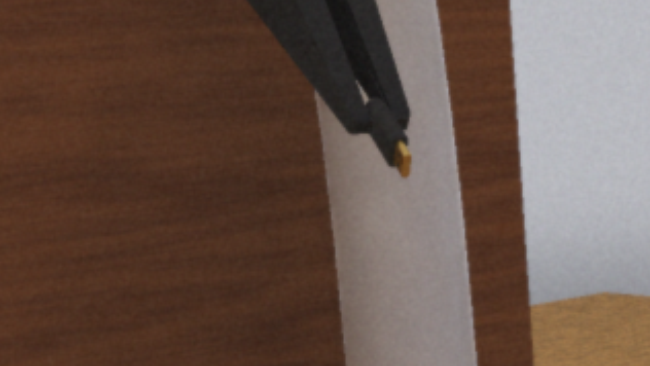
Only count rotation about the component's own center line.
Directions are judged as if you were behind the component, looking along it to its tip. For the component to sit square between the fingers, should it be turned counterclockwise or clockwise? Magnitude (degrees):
Counterclockwise, 3°

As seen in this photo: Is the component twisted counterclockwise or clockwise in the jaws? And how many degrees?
Counterclockwise, 3°
